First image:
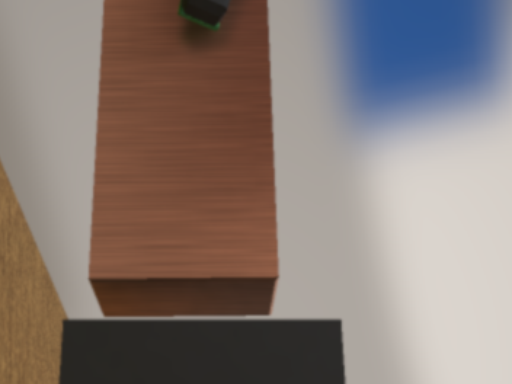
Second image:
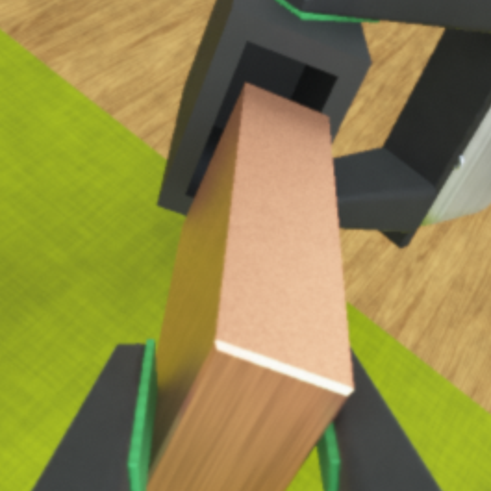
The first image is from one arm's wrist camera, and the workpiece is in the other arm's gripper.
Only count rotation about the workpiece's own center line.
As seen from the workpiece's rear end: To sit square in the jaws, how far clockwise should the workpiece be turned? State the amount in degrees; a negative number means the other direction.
-23.0
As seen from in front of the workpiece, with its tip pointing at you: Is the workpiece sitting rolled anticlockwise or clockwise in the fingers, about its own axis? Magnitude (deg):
Anticlockwise, 23.0°
